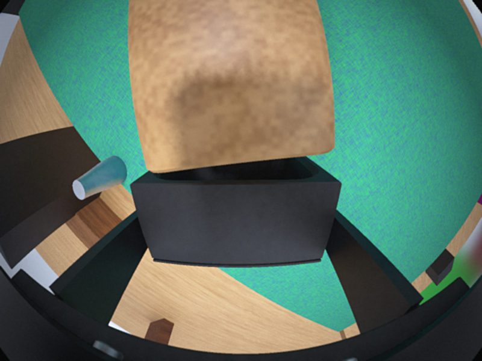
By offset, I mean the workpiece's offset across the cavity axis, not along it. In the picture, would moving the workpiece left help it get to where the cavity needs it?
Yes
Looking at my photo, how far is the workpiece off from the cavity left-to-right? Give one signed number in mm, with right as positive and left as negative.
+1.4 mm
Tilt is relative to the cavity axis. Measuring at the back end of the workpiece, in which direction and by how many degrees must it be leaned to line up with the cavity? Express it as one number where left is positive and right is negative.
-6°
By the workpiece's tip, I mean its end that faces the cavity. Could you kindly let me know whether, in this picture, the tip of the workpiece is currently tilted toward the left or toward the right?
The tip is tilted toward the right.
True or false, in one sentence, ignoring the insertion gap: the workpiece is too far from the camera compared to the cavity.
False, it is not too far from the camera.
